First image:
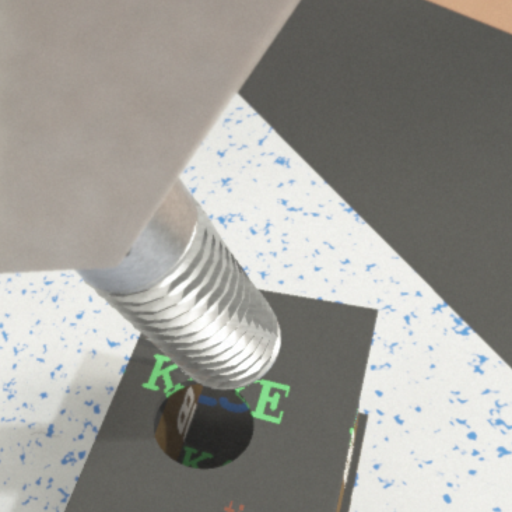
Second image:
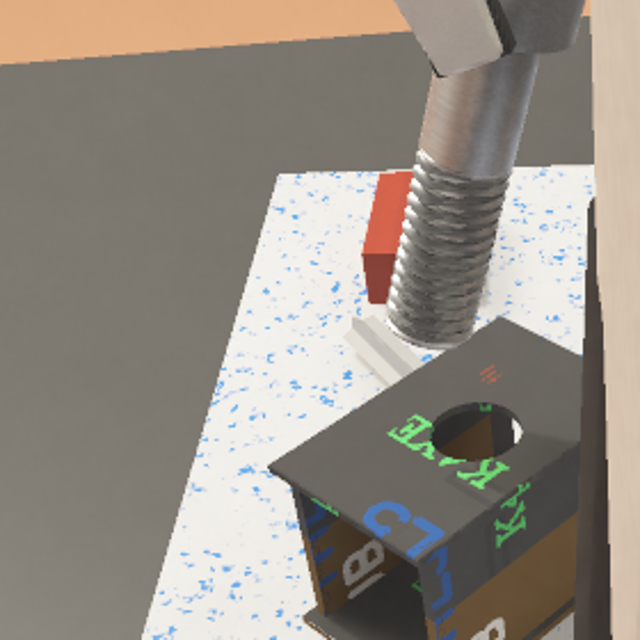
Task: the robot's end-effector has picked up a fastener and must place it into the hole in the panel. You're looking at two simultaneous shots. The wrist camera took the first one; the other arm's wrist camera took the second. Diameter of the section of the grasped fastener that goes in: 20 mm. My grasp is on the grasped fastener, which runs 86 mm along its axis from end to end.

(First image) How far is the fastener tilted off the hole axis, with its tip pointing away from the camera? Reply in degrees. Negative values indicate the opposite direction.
8

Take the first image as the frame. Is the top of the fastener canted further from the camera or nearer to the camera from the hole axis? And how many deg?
Nearer, 8 deg

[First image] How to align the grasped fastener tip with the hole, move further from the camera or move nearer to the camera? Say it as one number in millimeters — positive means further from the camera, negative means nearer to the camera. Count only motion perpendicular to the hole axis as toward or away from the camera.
0

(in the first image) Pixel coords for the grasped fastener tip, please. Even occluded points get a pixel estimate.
(227, 341)

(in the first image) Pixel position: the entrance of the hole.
(201, 421)

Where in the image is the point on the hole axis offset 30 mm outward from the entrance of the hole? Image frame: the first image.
(181, 346)

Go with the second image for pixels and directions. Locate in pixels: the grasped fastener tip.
(428, 326)

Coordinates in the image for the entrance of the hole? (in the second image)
(475, 431)

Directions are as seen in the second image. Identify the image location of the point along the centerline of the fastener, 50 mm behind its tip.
(474, 116)

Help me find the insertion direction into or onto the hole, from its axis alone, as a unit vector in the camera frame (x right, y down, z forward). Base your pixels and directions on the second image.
[0.02, 0.74, 0.67]

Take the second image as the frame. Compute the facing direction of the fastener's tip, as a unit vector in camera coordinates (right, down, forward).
[-0.26, 0.76, 0.59]

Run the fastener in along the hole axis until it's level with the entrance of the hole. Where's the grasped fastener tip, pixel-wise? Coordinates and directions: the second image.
(440, 427)

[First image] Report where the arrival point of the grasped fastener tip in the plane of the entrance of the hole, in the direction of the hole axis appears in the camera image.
(240, 414)
